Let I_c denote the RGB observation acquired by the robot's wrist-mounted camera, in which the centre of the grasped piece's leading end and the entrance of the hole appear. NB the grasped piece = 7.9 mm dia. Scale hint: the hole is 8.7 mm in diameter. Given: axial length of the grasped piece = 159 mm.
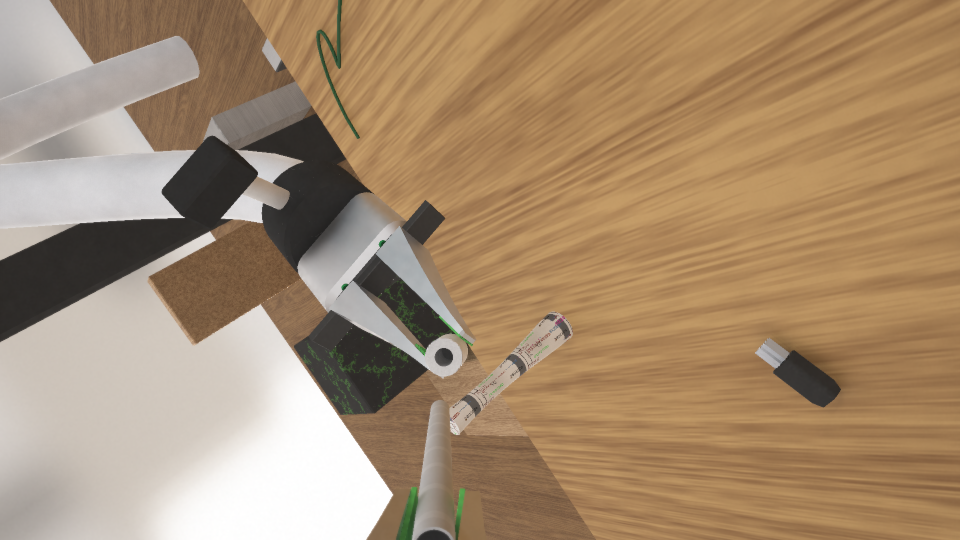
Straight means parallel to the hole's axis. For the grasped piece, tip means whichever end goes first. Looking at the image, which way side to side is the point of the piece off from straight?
Left
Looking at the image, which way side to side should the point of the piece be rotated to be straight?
Right
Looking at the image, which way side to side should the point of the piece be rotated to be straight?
Right
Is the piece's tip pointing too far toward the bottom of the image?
Yes
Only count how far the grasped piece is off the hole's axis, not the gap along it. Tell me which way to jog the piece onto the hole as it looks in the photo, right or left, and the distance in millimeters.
Left, 1.6 millimeters
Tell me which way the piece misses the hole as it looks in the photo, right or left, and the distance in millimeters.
Right, 1.6 millimeters
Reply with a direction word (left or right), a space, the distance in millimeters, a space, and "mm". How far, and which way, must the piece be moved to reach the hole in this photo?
left 1.6 mm
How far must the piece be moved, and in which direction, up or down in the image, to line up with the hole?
19.2 mm up
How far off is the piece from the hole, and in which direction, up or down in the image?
19.2 mm down
